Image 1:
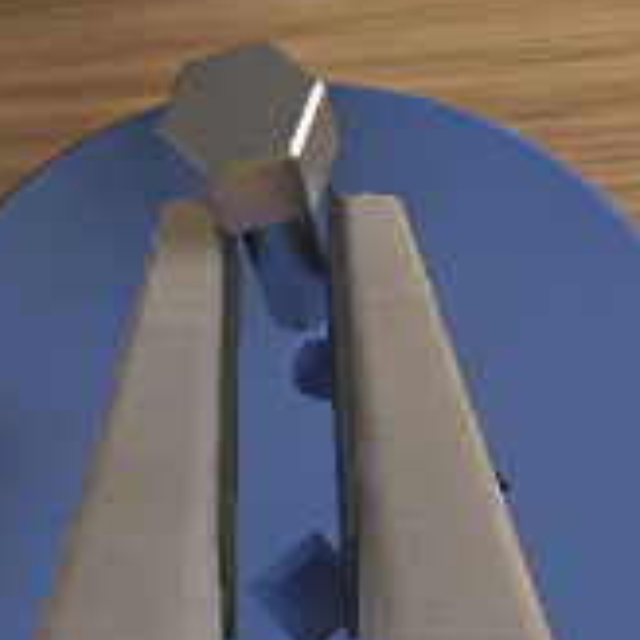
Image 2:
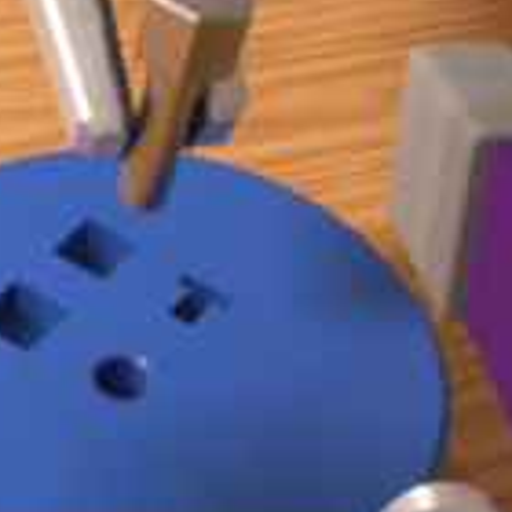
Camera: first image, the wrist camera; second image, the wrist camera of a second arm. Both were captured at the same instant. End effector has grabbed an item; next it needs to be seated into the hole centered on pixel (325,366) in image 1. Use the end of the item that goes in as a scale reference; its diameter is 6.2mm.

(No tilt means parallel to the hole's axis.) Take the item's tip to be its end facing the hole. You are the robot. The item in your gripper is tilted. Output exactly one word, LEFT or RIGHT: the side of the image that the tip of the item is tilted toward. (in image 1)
RIGHT

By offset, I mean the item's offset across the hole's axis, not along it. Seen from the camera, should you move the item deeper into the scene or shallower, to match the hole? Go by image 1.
Deeper

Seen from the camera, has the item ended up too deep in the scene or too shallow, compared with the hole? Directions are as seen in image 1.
Too shallow

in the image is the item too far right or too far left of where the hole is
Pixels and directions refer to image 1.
too far left

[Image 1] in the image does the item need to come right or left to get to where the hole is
right

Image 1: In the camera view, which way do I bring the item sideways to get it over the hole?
To the right
